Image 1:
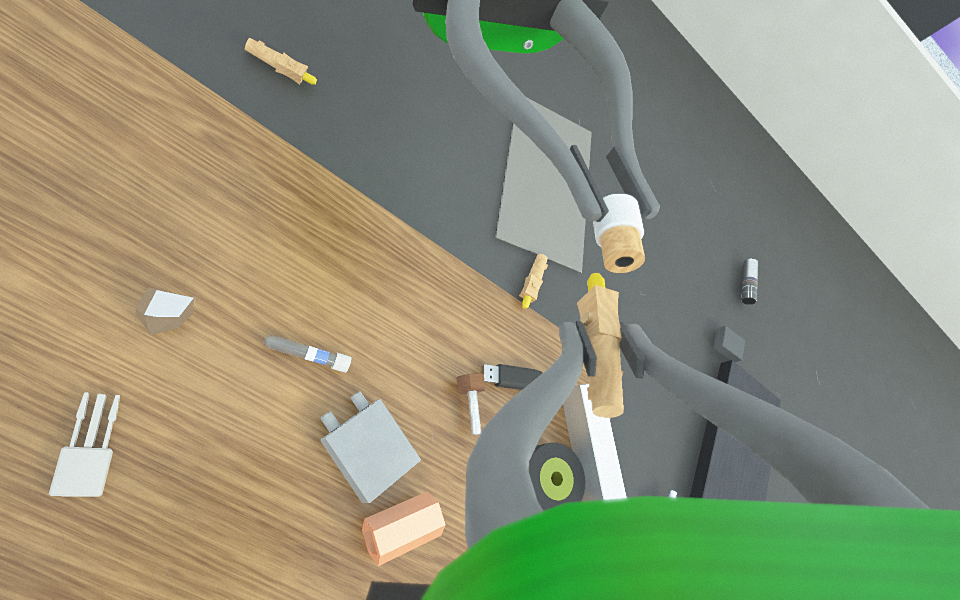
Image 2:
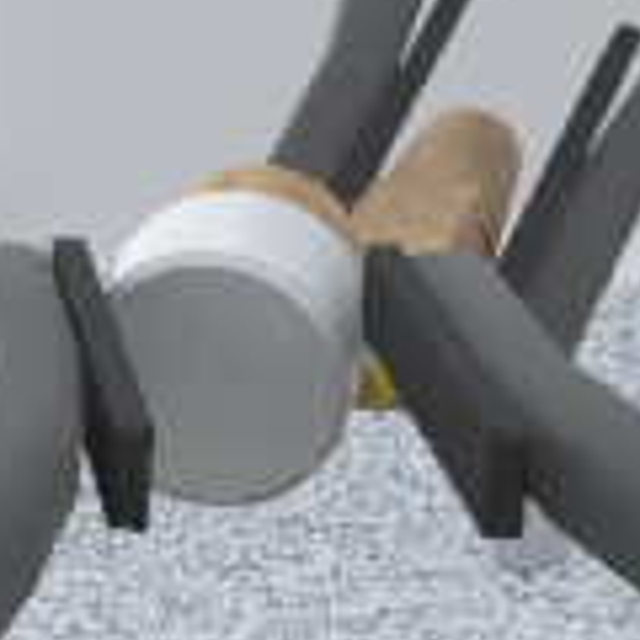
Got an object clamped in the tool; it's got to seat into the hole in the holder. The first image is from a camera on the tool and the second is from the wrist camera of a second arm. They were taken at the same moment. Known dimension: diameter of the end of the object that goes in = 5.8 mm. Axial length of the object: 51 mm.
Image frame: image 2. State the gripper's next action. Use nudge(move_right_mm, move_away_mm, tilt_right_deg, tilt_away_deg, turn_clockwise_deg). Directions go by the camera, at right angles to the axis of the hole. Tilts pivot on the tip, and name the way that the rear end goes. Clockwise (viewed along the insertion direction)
nudge(-8.4, -6.8, -4, 3, 0)
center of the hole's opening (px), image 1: [624, 261]
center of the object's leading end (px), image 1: [595, 275]
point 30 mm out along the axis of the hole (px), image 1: [639, 340]
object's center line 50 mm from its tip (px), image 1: [607, 410]
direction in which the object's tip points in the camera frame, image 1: [0.05, -0.82, 0.58]
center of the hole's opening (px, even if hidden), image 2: [262, 261]
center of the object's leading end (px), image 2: [352, 384]
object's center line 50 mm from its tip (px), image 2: [465, 160]
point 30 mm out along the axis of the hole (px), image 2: [313, 141]
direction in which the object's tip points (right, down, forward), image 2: [-0.41, 0.29, -0.86]
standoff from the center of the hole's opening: 2 mm
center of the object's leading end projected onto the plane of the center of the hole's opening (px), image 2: [350, 392]
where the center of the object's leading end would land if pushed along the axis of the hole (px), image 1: [594, 272]
